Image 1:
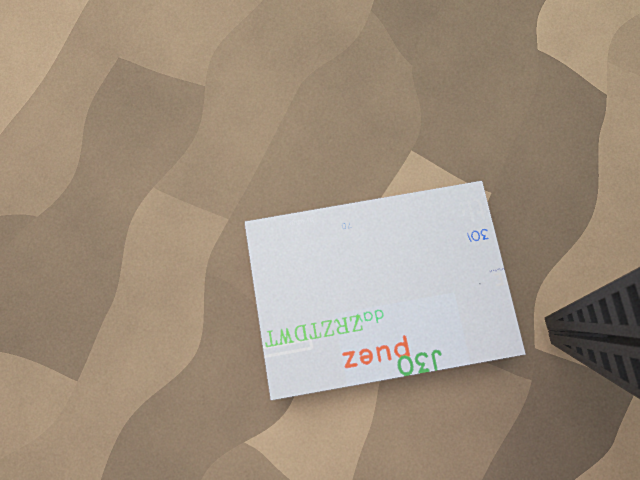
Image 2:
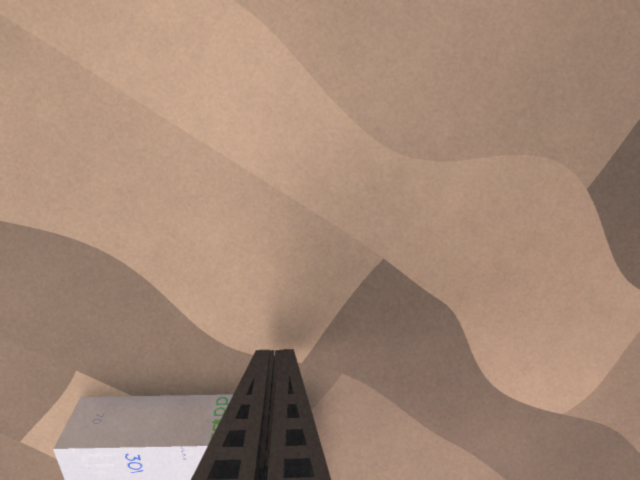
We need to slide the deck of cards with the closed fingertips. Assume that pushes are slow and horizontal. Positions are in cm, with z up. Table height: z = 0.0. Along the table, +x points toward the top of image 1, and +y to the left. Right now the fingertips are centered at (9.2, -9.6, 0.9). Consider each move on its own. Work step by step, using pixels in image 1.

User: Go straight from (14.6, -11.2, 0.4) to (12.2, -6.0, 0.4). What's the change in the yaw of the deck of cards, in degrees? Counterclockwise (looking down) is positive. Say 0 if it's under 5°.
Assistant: Center of mass: (377, 287)
Path: (580, 194) to (456, 251)
The line of the push goes through the center of mass.
That leaves almost no lever to turn it.
Answer: 0

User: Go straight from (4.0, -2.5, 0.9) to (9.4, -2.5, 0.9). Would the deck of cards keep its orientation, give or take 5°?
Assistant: Center of mass: (377, 287)
Path: (378, 474) to (375, 322)
Looking along the push, its line passes 0.1 cm left of the center of mass.
That leaves almost no lever to turn it.
Answer: Yes

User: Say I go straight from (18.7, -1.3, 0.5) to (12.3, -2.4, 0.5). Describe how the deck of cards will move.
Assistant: Center of mass: (377, 287)
Path: (340, 103) to (368, 249)
The line of the push goes through the center of mass.
That leaves almost no lever to turn it.
Answer: It slides along with almost no turn.

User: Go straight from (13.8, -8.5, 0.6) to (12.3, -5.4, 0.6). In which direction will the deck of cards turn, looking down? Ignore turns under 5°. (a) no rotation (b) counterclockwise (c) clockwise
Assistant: Center of mass: (377, 287)
Path: (518, 213) to (444, 250)
Looking along the push, its line passes 0.1 cm right of the center of mass.
That leaves almost no lever to turn it.
Answer: a

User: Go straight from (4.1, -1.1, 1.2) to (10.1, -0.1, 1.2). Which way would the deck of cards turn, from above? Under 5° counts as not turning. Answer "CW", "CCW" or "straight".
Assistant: Center of mass: (377, 287)
Path: (339, 473) to (310, 303)
Looking along the push, its line passes 2.7 cm left of the center of mass.
Pushing on the left turns it clockwise.
Answer: CW

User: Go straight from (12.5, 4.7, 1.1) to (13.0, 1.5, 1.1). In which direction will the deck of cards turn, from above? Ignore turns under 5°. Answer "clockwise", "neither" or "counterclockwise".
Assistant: Center of mass: (377, 287)
Path: (190, 244) to (273, 229)
Looking along the push, its line passes 3.0 cm left of the center of mass.
Pushing on the left turns it clockwise.
Answer: clockwise
